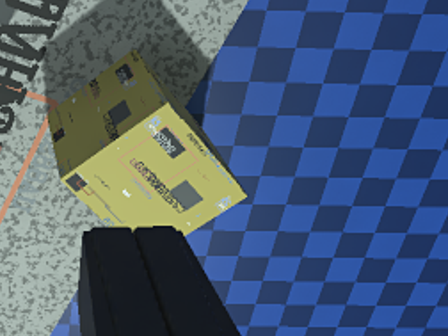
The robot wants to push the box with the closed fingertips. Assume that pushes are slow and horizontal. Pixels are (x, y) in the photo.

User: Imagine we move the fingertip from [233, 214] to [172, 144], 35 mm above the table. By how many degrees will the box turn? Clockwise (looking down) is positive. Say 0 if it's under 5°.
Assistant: -30
